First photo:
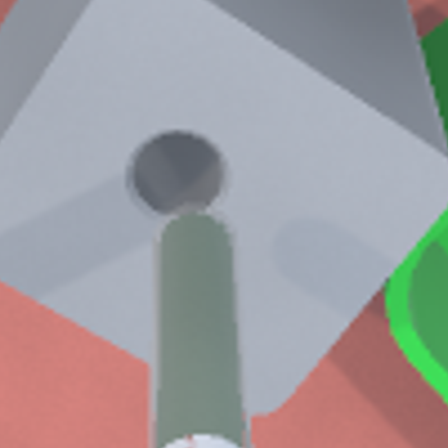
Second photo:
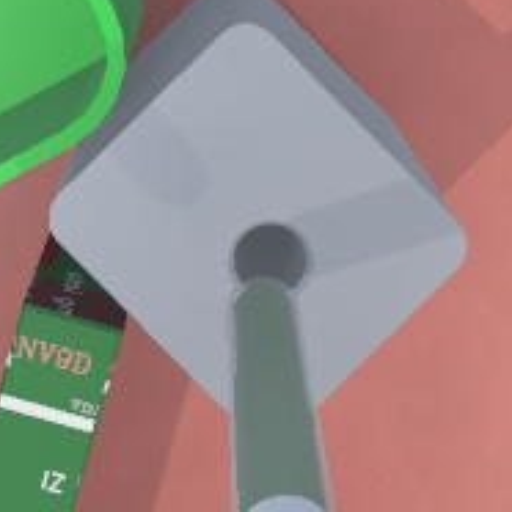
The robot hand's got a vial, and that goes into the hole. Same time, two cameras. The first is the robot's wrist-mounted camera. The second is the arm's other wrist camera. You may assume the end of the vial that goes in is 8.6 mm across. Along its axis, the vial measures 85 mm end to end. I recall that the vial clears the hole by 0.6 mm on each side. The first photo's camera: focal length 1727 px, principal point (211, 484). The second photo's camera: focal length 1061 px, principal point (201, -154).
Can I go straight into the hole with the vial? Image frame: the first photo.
Not yet. Move the vial 1.9 mm left. Then slide it straight in.
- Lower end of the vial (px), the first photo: (195, 238)
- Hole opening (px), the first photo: (178, 178)
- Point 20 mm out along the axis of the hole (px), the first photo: (176, 268)
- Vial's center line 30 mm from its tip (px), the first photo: (199, 398)
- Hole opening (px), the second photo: (270, 262)
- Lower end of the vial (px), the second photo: (262, 308)
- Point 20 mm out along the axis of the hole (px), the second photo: (281, 334)
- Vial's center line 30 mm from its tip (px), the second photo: (277, 457)
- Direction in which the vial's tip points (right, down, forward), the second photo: [0.01, -0.02, 1.00]
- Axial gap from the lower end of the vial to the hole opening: 13.9 mm
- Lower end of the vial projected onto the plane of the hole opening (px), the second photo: (256, 260)
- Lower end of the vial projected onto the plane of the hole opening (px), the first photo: (195, 177)

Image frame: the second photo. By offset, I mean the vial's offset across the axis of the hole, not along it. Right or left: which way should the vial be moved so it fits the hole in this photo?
right

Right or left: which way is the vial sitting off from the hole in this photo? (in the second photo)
left
